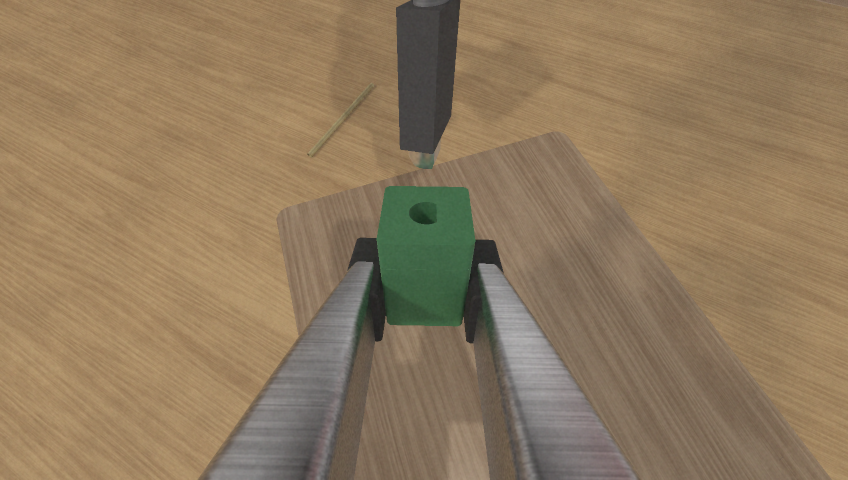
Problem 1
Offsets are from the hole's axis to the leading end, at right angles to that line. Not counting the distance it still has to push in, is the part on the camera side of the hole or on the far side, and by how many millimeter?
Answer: On the far side, 4.5 mm.
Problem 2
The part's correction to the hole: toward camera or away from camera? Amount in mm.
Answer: Toward camera, 4.5 mm.
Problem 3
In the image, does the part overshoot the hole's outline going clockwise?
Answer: Yes.
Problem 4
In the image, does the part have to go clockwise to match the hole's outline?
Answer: No.
